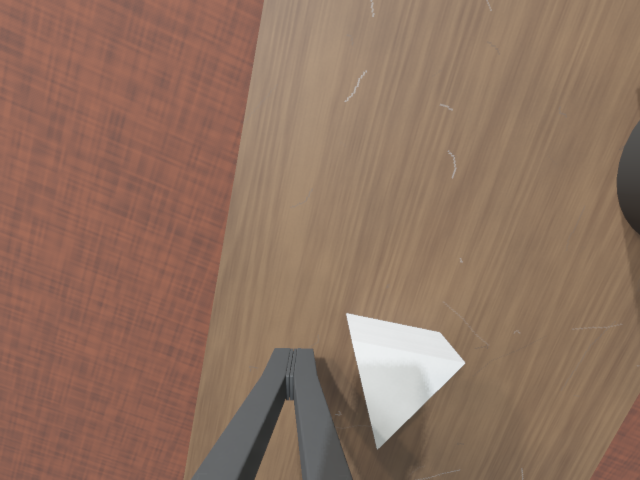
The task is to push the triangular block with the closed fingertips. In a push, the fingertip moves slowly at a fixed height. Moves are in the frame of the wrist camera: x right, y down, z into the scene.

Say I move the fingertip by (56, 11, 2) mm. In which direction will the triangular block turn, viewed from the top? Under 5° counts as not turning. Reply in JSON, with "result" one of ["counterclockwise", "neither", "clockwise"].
{"result": "clockwise"}

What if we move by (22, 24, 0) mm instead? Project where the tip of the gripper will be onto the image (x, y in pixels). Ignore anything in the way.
(342, 411)

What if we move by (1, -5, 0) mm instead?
(296, 347)

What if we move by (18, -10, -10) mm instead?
(335, 347)

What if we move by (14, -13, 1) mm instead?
(325, 329)

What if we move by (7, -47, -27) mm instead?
(306, 260)
